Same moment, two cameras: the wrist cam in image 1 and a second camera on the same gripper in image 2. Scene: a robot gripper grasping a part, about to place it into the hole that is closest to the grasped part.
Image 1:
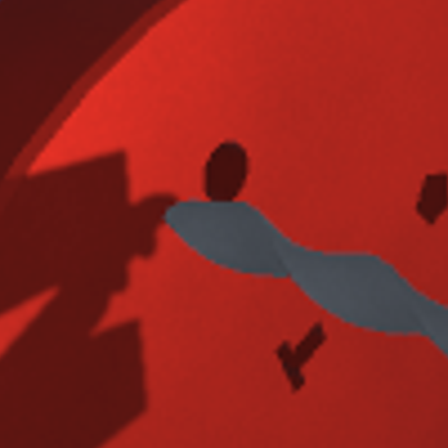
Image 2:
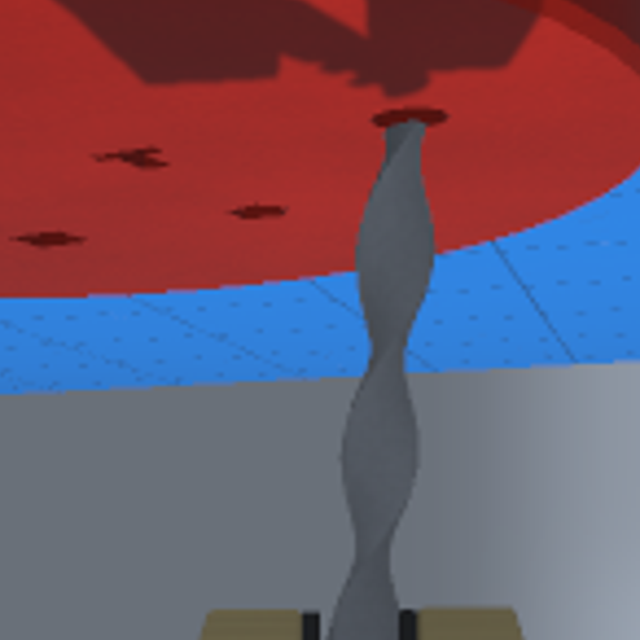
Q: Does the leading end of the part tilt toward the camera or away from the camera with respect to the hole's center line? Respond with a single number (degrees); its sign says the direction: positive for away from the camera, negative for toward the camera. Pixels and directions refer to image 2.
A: 0

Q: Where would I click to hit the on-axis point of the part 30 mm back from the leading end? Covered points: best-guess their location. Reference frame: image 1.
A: (424, 315)

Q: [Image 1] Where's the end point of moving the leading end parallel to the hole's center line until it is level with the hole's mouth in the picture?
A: (164, 206)

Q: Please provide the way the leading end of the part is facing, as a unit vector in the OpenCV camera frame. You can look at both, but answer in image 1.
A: [-0.78, -0.19, 0.60]

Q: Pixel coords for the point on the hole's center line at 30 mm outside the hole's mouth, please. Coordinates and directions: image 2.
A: (409, 469)

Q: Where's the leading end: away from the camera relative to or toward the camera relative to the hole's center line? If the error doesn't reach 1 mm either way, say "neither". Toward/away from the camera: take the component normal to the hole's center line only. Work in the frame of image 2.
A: Toward

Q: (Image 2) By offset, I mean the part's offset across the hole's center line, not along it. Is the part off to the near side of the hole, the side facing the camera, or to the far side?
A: near

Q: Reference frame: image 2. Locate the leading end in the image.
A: (404, 131)

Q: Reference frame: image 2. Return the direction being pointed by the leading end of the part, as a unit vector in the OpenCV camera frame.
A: [0.06, -0.99, -0.10]

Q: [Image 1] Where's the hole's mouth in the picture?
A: (225, 172)

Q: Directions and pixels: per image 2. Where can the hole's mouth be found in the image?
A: (409, 118)

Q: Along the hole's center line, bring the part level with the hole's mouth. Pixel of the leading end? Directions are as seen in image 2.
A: (404, 89)

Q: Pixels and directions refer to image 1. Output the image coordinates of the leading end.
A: (187, 214)

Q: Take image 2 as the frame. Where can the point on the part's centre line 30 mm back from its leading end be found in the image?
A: (376, 501)
